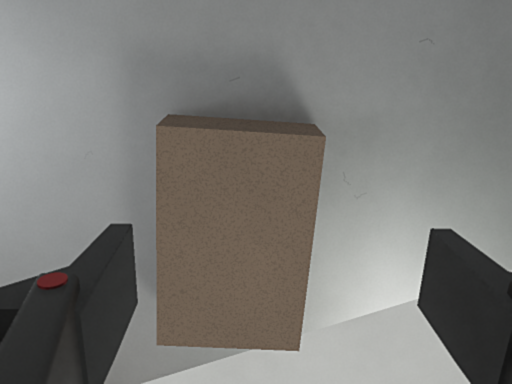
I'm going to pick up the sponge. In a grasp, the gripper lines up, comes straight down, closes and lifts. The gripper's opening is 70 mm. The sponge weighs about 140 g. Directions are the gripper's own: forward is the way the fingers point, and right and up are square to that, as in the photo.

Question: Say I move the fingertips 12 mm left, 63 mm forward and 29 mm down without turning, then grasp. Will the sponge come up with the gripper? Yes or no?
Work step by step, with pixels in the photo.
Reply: Open fingertips: (147, 252) and (321, 254)
Their height above the table: 31 mm
Way in: clear.
Between the pads: nothing. They close 3 mm short of it.
Answer: No

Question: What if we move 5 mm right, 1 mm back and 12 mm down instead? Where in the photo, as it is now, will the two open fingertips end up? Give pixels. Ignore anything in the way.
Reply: (157, 312) and (437, 314)
